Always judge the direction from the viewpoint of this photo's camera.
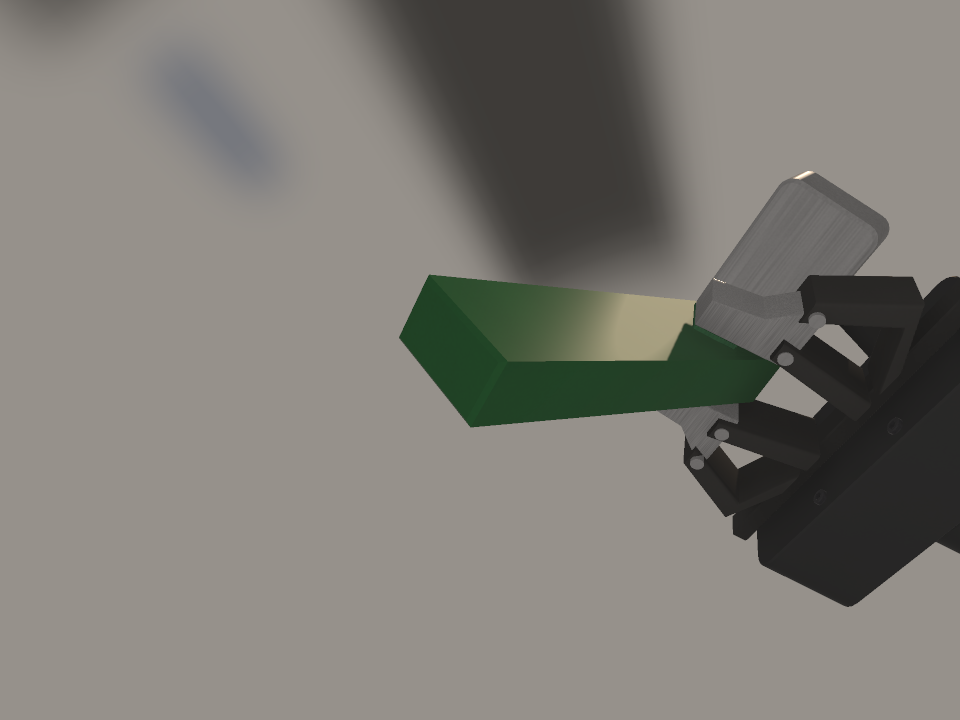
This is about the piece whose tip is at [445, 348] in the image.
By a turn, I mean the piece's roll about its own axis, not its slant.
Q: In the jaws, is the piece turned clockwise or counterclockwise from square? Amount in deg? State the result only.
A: 5.2° counterclockwise
